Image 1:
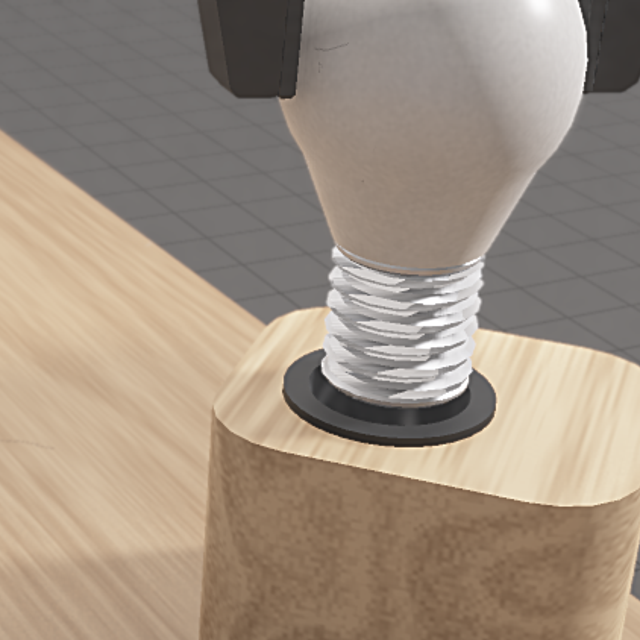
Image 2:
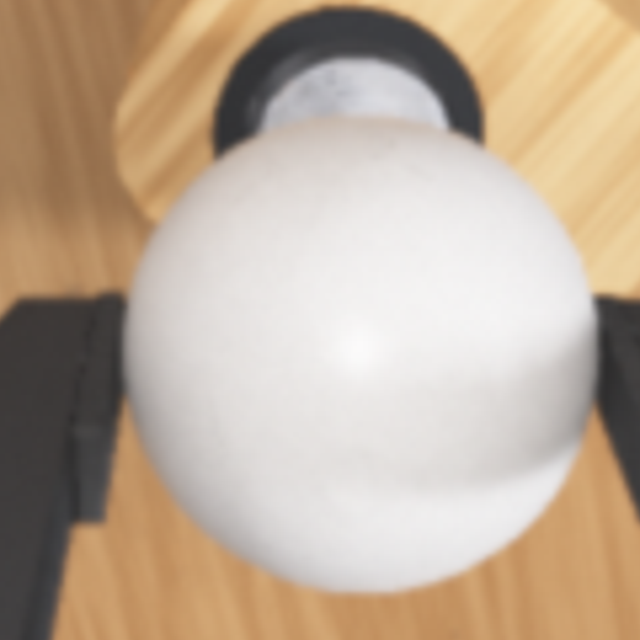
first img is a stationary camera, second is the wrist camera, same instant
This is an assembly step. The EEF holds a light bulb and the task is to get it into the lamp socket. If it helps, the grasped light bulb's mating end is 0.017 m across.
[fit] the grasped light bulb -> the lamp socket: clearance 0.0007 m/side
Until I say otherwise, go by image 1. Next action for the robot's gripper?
It's lined up and straight, so push it straight in.
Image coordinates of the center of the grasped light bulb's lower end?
(395, 377)
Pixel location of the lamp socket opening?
(389, 387)
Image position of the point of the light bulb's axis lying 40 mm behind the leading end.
(432, 29)
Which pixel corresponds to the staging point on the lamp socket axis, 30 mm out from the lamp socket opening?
(416, 134)
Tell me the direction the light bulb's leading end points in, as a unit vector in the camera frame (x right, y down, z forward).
[-0.03, 0.89, 0.46]
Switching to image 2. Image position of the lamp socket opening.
(348, 139)
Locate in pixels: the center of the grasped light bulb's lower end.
(355, 145)
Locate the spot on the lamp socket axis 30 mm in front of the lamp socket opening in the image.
(351, 295)
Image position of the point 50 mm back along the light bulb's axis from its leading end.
(361, 457)
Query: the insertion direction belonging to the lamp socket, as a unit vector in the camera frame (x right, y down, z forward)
[0.03, -0.38, 0.92]
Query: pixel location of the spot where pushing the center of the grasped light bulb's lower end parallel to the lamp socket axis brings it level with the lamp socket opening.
(355, 139)
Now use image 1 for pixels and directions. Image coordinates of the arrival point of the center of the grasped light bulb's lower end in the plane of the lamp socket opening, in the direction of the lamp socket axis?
(393, 387)
